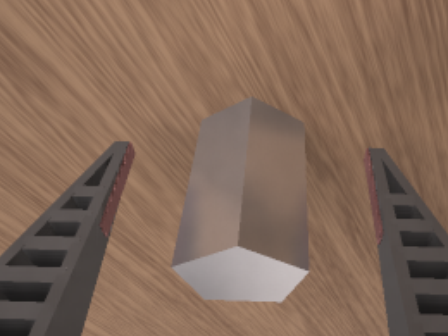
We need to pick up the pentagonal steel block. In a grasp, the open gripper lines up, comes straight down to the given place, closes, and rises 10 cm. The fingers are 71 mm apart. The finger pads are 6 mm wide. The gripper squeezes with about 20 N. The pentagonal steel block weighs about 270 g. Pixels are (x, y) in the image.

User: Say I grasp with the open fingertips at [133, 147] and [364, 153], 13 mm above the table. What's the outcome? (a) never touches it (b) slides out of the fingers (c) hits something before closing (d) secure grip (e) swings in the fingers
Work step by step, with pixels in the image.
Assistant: Way in: clear.
The fingers overlap it by 32 mm from their tips.
Width at the pads: 33 mm
Once gripped, the pads press on it head-on.
Weight: about 270 g
Center of mass: [248, 194], 8 mm horizontally from the middle of where it's gripped
The pads can hold that.
Answer: d
